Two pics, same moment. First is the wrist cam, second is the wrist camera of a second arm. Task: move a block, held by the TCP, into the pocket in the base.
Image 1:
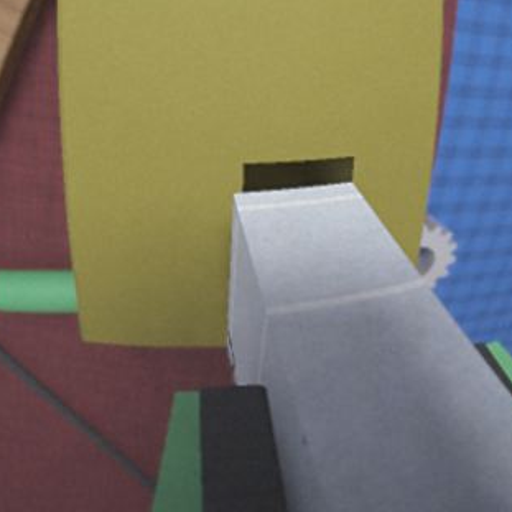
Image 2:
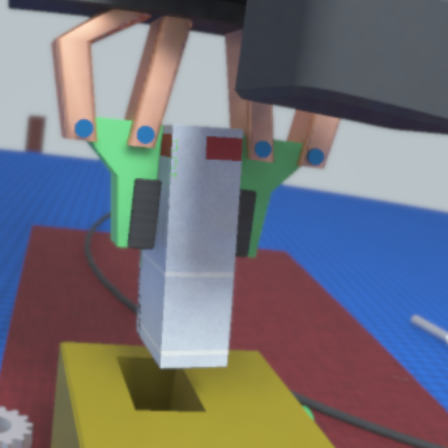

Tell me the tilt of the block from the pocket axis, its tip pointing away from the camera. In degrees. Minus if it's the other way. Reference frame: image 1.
-7

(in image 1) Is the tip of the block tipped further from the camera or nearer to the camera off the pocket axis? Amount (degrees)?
Nearer, 7 degrees

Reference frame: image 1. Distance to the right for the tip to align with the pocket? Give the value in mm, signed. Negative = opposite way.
3

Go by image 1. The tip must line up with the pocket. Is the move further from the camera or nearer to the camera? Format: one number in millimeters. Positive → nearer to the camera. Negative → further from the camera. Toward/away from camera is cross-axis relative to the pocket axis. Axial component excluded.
-3

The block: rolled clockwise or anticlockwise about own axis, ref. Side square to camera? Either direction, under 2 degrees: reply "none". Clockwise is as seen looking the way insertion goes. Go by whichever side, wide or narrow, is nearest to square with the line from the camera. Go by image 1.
Clockwise

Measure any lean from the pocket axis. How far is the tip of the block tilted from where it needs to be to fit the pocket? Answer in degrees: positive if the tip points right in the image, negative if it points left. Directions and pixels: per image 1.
-2°
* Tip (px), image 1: (285, 270)
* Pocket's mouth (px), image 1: (294, 243)
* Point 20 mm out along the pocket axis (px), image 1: (319, 309)
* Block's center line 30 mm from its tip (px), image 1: (343, 420)
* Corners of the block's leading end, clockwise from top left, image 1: (233, 193), (351, 181), (326, 327), (226, 339)
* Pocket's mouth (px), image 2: (158, 382)
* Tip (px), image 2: (178, 348)
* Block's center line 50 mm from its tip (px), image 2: (189, 163)
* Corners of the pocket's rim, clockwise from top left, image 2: (115, 356), (177, 358), (206, 412), (135, 410)
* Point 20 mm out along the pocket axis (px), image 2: (168, 316)
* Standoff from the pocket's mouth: 12 mm
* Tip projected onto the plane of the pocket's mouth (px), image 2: (172, 386)
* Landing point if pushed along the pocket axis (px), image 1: (274, 235)

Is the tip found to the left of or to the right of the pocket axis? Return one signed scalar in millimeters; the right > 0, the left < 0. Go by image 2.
4

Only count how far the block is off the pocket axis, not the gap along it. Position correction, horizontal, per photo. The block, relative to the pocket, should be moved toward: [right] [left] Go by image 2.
Left

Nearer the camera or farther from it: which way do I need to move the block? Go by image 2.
Farther from it.
